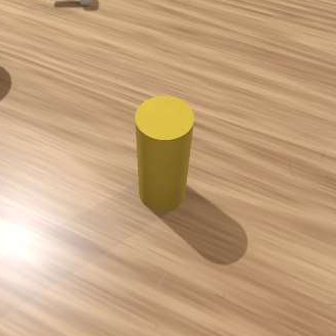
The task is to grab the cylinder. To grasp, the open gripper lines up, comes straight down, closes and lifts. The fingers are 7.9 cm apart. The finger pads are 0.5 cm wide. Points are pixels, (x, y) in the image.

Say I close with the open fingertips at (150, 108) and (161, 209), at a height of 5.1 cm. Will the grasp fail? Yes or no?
No
